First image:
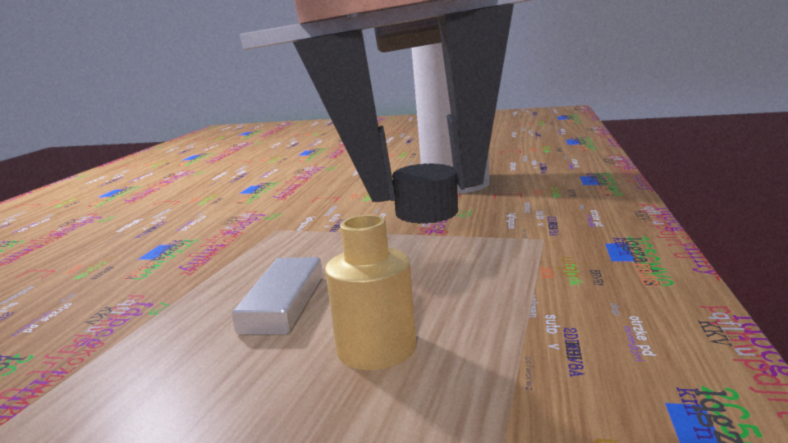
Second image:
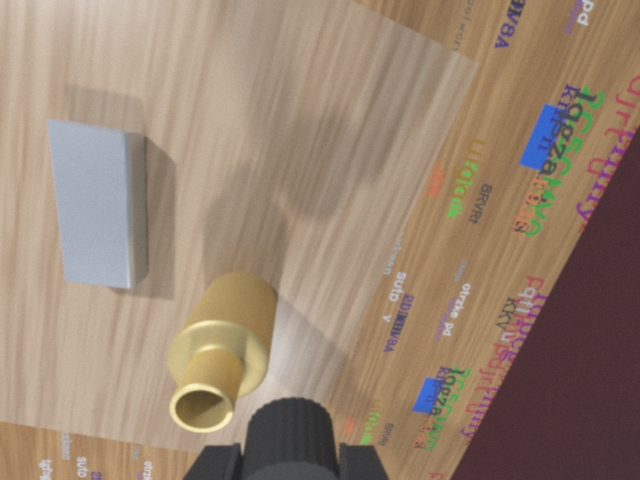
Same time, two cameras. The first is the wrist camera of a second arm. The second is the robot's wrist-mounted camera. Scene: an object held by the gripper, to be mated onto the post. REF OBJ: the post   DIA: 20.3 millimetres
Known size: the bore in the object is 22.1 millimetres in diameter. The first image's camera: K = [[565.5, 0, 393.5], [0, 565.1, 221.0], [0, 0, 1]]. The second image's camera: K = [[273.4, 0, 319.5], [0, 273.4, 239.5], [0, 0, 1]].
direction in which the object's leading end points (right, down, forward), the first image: [0.07, 0.93, 0.37]

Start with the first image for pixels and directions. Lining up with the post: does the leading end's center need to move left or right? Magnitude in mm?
left, 28.3 mm

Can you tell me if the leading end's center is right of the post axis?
yes
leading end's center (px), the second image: (290, 427)

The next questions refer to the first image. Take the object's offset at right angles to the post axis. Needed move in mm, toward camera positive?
-5.6 mm

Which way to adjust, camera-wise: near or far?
Far.
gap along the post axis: 3.8 mm
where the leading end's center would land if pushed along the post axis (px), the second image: (290, 416)
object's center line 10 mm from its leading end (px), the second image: (290, 462)
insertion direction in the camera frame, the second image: [-0.08, -0.31, 0.95]
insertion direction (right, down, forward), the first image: [0.09, 0.94, 0.33]

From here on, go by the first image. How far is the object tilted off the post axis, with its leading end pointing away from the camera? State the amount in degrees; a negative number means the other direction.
3

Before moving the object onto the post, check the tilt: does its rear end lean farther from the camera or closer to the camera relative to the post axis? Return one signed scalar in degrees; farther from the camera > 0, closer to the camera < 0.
-3
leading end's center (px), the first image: (426, 211)
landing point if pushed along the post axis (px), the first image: (427, 220)
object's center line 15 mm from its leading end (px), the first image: (424, 178)
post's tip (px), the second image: (201, 409)
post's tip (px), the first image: (362, 221)
